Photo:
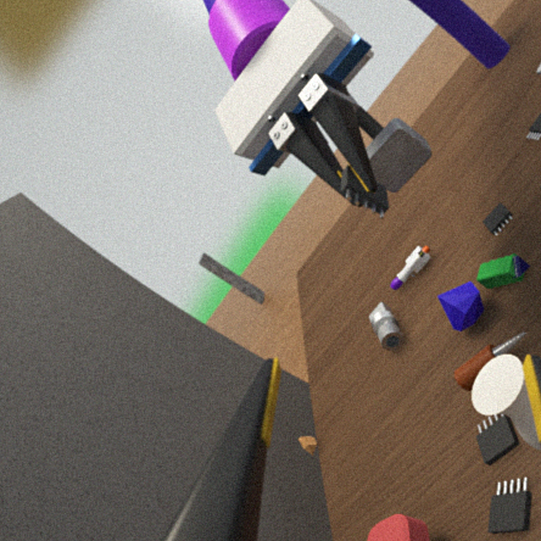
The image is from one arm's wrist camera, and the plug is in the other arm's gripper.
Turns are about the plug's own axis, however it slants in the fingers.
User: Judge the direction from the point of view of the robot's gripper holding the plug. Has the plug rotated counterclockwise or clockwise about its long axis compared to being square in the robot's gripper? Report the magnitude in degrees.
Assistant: 6.4 degrees clockwise
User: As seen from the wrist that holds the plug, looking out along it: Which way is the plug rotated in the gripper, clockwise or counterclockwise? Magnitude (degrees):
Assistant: 6.4 degrees clockwise
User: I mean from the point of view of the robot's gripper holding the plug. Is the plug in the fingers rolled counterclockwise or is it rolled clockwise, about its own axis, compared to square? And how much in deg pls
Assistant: 6.4 degrees clockwise
